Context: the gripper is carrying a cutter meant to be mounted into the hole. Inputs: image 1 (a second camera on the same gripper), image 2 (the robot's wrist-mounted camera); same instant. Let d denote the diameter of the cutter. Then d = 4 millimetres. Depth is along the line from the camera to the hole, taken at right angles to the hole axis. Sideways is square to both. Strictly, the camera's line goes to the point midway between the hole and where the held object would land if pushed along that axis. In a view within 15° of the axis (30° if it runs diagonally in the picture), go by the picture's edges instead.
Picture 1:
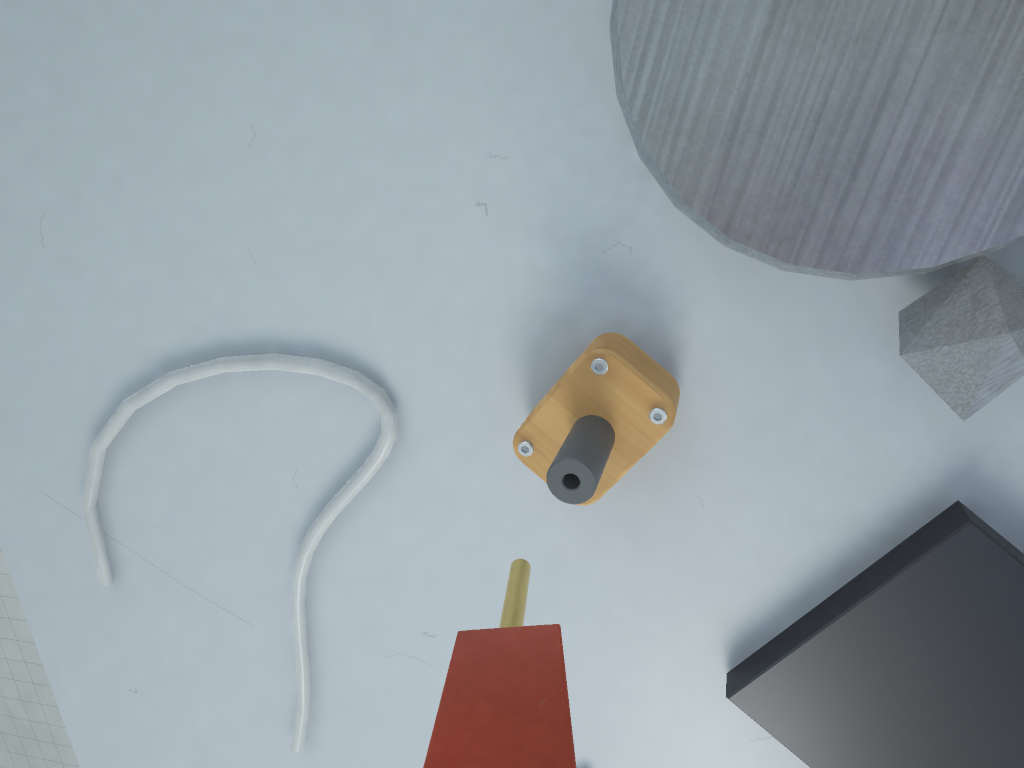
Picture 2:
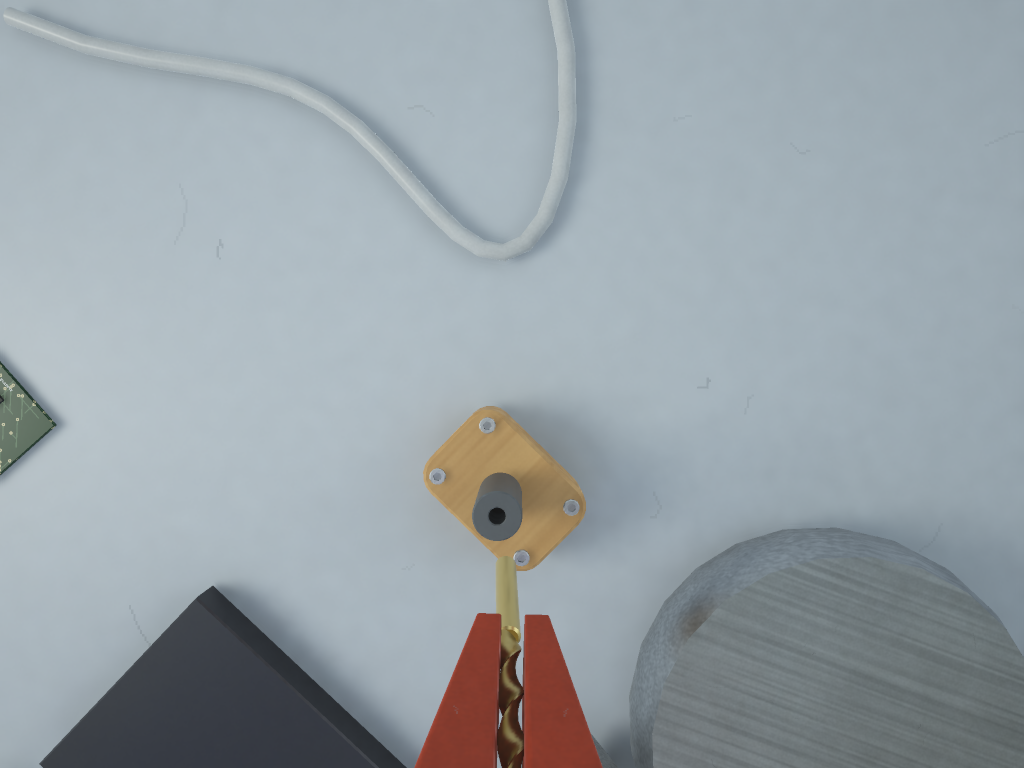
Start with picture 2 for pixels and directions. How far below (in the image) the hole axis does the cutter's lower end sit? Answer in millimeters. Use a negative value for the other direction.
0

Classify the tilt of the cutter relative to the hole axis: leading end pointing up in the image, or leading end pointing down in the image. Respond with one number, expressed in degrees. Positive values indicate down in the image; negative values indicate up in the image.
-12

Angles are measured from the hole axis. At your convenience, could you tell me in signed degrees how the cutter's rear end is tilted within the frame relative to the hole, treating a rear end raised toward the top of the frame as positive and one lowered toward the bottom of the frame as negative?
-12°

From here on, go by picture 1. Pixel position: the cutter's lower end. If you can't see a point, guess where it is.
(520, 566)

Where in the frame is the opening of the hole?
(570, 482)

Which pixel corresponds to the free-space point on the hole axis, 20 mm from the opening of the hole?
(552, 521)

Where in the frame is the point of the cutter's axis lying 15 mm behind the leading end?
(513, 611)

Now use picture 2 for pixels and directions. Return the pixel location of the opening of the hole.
(497, 516)

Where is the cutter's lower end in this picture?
(505, 564)

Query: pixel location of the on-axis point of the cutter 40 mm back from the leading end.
(511, 704)

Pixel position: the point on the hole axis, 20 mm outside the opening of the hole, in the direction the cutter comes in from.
(494, 535)

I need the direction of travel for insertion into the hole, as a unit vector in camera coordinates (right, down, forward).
[0.01, -0.03, 1.00]

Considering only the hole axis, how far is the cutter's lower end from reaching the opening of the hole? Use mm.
43 mm

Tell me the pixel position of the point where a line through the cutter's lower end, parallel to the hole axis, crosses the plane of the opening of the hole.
(508, 515)

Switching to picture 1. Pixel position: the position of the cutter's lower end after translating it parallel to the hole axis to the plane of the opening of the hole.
(568, 471)
